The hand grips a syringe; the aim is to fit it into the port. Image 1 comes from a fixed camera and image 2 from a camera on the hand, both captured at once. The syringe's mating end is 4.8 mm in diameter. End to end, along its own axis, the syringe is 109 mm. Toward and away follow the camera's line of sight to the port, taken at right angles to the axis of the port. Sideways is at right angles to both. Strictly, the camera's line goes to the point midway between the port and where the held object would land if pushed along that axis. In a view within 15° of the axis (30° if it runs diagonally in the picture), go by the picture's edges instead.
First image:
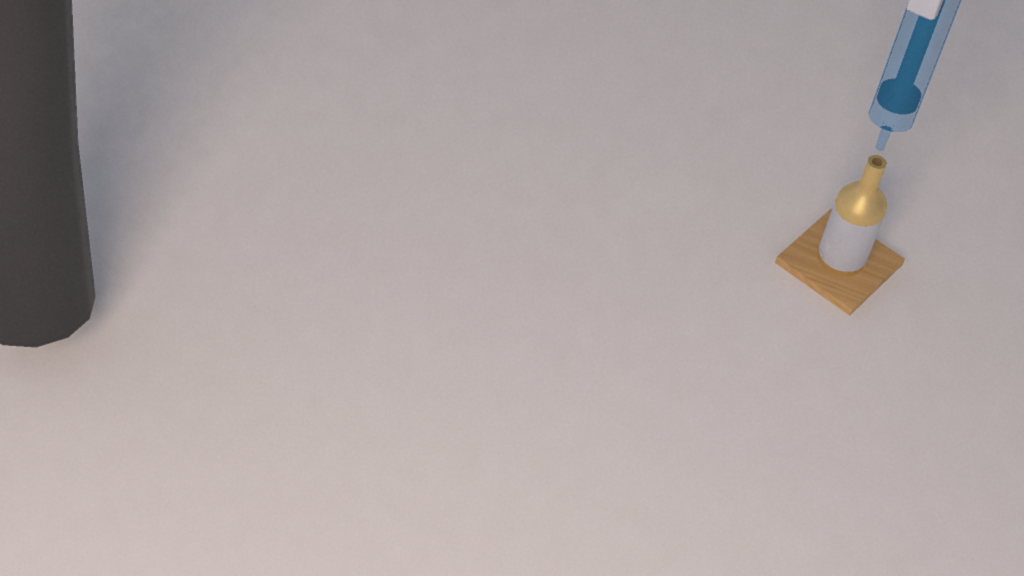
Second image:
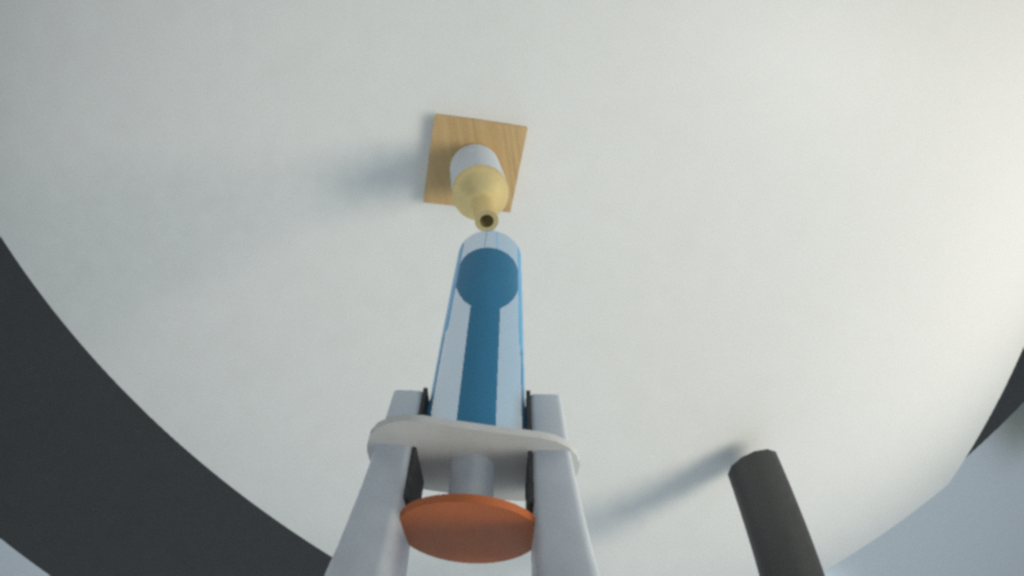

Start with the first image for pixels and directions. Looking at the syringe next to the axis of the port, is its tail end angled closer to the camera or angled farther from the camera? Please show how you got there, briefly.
If it were straight, the syringe would be seen about 46° from end-on
It's seen about 55° from end-on
Its tail end leans 55 - 46 = 9° farther from the camera, so its tip points closer to the camera
So: farther

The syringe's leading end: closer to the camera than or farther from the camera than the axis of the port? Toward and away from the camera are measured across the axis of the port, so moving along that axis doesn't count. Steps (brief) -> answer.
The first image: tip at (879, 148), port at (877, 161)
The second image: tip at (491, 234), port at (486, 221)
Let g be the gap along the axis, d the offset away from the first image's camera, and s the offset to the right in the first image
s ≈ -1.2 mm
In the first image it looks 6.1 mm out along the axis: 0.72 g + 0.7 d = 6.1
In the second image it looks 0.7 mm across the axis (right is positive): -1.0 d + 0.02 s = 0.7
Solving: g = 9.2 mm, d = -0.7 mm
So: closer
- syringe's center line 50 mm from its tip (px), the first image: (913, 57)
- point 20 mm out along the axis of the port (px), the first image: (888, 131)
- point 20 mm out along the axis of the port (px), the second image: (492, 245)
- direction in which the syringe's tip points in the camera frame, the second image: [0.00, -0.55, 0.83]
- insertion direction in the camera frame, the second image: [-0.14, -0.53, 0.84]
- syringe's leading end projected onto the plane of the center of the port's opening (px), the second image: (489, 223)
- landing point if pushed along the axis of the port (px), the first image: (874, 162)
